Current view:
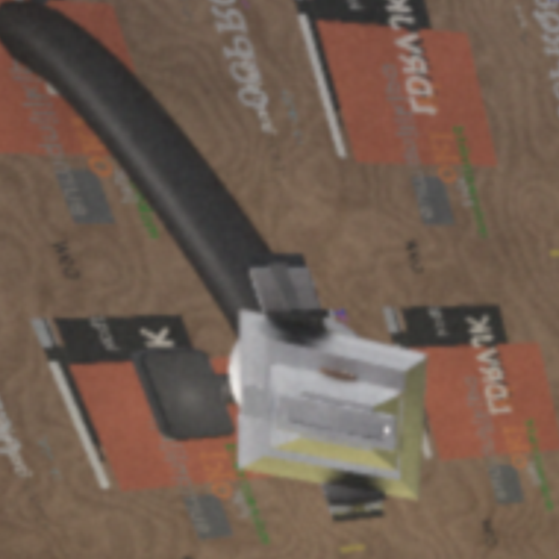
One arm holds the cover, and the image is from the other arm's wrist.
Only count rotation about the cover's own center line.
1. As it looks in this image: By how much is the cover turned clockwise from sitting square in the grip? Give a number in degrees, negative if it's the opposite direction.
+17.9
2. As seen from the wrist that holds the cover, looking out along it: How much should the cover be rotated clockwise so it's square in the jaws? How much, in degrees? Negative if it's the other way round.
+17.9
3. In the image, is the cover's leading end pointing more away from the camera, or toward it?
toward
